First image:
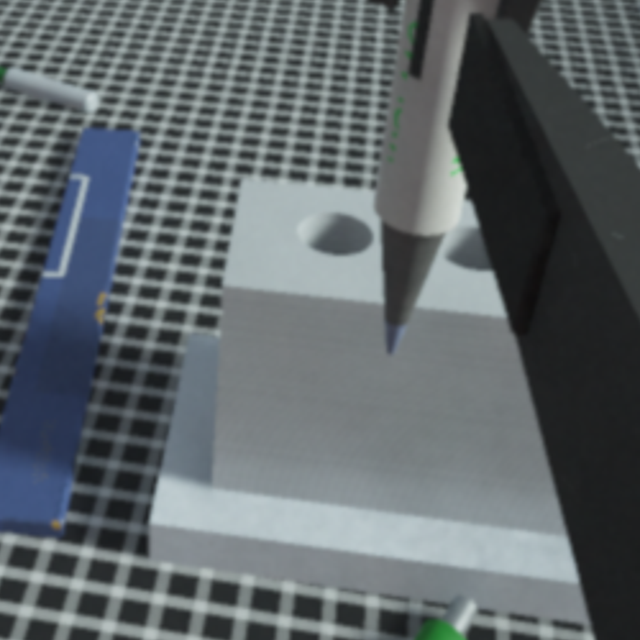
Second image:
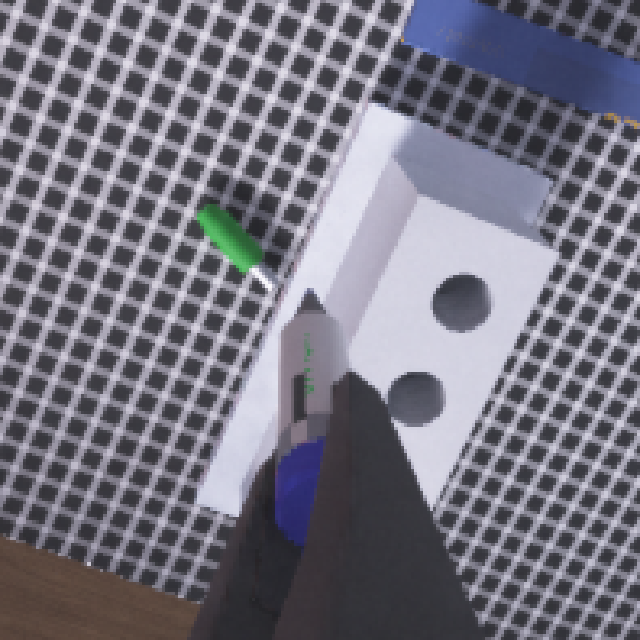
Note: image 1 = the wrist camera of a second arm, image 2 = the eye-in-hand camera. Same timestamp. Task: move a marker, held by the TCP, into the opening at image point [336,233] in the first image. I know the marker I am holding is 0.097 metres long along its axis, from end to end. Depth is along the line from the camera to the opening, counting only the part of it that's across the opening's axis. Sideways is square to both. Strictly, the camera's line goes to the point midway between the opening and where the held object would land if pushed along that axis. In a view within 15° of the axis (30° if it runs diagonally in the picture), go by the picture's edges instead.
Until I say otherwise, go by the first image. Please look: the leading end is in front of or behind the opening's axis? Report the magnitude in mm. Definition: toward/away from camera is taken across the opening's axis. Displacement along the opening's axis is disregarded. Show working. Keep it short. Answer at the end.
The first image: leading end at [390, 352], opening at [336, 233]
The second image: leading end at [309, 290], opening at [462, 303]
Let g be the gap along the axis, d the offset away from the first image's camera, and s the offset to the right in the first image
s ≈ 13.6 mm
In the first image it looks -21.2 mm out along the axis: 0.82 g + 0.57 d - 0.02 s = -21.2
In the second image it looks -32.0 mm across the axis (right is positive): 0.53 d - 0.85 s = -32.0
Solving: g = 1.3 mm, d = -38.6 mm
Answer: in front, 38.6 mm

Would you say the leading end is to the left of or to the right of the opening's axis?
right

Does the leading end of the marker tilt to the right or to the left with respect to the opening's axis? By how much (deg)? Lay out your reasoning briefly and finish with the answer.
Leading end at [390, 352]
50 mm back along its center line: [430, 128]
If it were straight, that would be at [421, 125]
The difference has a component of 9.5 px to the right
At about 5.98 px/mm, that's 9.5 / 5.98 = 1.6 mm
Its back end leans asin(1.6 / 50) = 2° that way, so its leading end points to the left
Answer: left, 2 deg

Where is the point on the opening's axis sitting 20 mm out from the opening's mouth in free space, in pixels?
[344, 155]

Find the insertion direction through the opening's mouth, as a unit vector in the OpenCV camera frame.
[-0.01, 0.88, 0.48]

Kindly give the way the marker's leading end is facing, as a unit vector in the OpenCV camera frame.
[-0.04, 0.87, 0.49]

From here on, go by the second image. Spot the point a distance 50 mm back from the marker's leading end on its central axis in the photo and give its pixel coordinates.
[315, 377]

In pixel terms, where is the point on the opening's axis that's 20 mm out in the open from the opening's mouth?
[479, 331]

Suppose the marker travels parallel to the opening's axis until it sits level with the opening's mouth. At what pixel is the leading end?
[309, 288]

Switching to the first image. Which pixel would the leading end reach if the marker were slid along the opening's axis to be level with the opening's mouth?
[389, 356]

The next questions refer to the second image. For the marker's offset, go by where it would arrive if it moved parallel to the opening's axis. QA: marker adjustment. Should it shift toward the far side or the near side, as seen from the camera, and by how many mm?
Far side, 18.7 mm

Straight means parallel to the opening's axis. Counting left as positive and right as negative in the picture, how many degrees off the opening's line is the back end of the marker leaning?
2°

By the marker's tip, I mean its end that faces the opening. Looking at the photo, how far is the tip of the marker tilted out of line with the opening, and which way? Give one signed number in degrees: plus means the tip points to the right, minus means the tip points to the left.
2°
